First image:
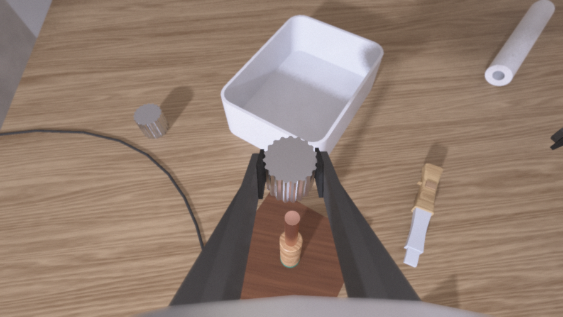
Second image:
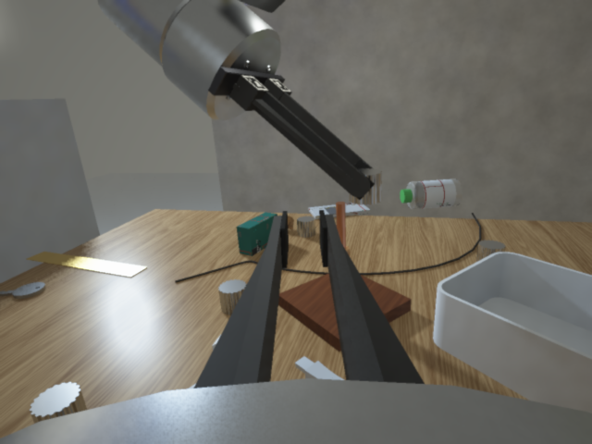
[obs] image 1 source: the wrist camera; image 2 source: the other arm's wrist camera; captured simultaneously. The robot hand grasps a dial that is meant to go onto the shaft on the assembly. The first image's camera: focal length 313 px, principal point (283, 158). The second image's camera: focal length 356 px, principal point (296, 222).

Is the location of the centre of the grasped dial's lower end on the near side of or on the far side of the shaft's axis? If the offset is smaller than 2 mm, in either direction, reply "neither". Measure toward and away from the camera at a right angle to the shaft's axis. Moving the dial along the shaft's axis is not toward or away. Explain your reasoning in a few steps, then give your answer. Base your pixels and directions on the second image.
The second image: lower end at (364, 200), shaft at (340, 202)
The first image: lower end at (289, 180), shaft at (292, 217)
Let g be the gap along the axis, d the offset away from the second image's camera, and s the offset to the right in the second image
s ≈ 17.9 mm
In the second image it looks 1.6 mm out along the axis: 0.96 g + 0.28 d - 0.01 s = 1.6
In the first image it looks -2.5 mm across the axis (right is positive): -0.95 d - 0.31 s = -2.5
Solving: g = 2.8 mm, d = -3.2 mm
=> Near side
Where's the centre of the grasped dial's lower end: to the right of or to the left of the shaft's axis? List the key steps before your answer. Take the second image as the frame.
Lower end at (364, 200), shaft at (340, 202)
Gap along the axis ≈ 2.8 mm
Pushed straight on, it lands at (364, 203)
Its miss has a component of 24.3 px right
Scale that way ≈ 1.35 px/mm
Offset = 24.3 / 1.35 = 18.0 mm
=> Right
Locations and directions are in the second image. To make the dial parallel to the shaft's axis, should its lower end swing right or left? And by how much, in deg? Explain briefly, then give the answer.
Lower end at (364, 200)
20 mm back along its center line: (365, 173)
If it were straight, that would be at (365, 173)
The difference has a component of 0.0 px left
At about 1.42 px/mm, that's 0.0 / 1.42 = 0.0 mm
Its rear end leans asin(0.0 / 20) = 0° that way
=> 0 degrees
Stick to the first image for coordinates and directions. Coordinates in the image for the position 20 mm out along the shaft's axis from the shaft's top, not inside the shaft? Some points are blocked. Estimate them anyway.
(293, 201)
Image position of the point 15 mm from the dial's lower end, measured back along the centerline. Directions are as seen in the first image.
(290, 165)
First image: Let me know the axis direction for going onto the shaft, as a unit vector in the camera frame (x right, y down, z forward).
[0.01, 0.50, 0.86]
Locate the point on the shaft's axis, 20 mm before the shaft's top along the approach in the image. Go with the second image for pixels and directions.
(340, 176)
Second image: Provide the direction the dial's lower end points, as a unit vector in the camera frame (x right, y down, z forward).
[0.06, 0.94, 0.34]
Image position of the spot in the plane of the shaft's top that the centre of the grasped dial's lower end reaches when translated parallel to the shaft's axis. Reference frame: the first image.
(289, 182)
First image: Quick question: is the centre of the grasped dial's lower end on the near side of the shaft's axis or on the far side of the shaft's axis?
Far side
